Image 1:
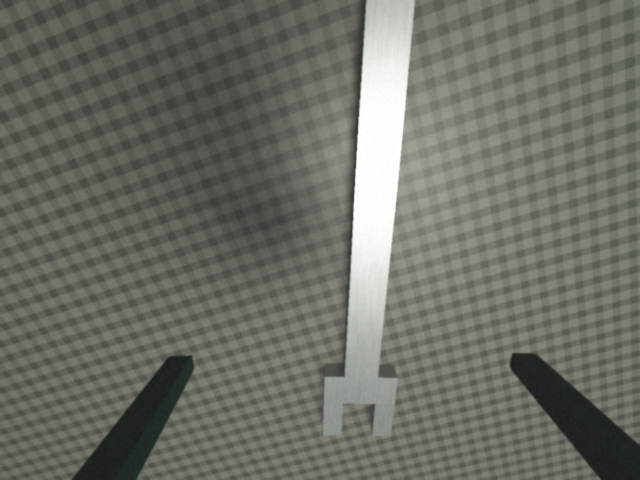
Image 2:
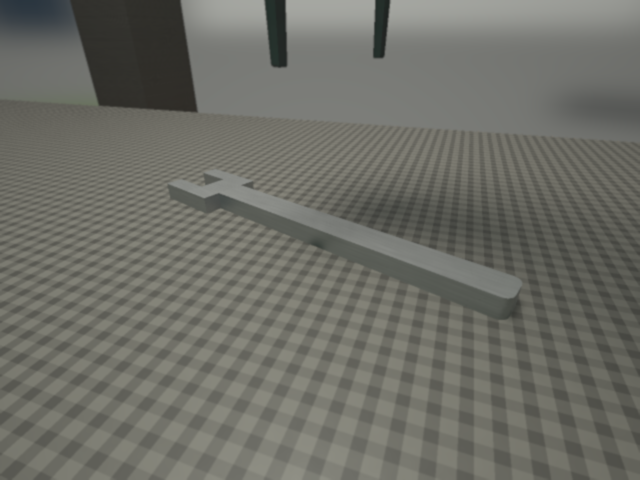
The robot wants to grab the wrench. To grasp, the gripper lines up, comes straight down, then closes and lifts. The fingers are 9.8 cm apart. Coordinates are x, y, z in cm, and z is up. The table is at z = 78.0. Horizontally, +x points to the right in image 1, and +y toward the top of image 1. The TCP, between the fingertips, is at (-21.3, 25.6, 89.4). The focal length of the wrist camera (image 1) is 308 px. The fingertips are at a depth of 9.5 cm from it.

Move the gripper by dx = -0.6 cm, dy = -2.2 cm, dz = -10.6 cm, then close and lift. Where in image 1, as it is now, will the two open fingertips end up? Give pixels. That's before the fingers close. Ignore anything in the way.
(251, 280) and (399, 279)

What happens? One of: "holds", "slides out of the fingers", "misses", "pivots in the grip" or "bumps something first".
holds

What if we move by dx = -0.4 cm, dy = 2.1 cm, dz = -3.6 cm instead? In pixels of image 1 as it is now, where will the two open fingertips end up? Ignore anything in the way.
(211, 256) and (457, 254)

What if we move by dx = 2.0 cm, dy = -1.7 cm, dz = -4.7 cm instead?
(279, 323) and (486, 322)

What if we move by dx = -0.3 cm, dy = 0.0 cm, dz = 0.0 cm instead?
(182, 361) and (499, 359)

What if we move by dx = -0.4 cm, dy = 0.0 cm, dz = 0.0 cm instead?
(181, 361) and (498, 359)

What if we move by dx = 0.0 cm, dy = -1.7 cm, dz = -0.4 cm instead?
(204, 397) and (495, 395)

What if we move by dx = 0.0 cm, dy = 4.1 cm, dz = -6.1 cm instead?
(233, 196) and (448, 195)

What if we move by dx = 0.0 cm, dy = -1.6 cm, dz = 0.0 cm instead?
(200, 402) and (502, 400)
